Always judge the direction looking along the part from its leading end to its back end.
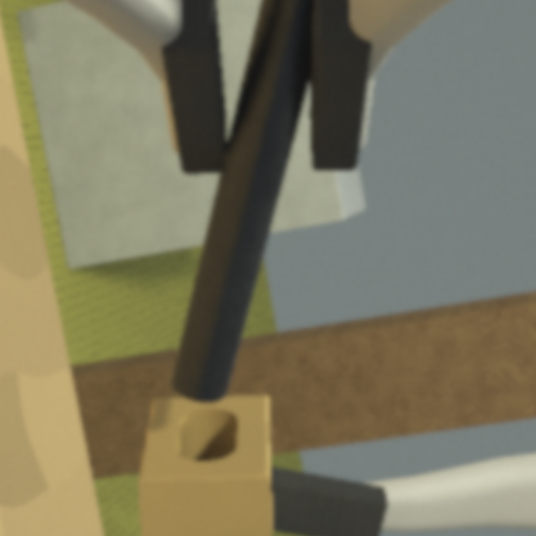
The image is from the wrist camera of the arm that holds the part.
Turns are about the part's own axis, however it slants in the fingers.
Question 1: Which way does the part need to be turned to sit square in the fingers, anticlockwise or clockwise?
clockwise

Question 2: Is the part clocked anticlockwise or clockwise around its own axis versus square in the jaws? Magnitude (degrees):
6° anticlockwise
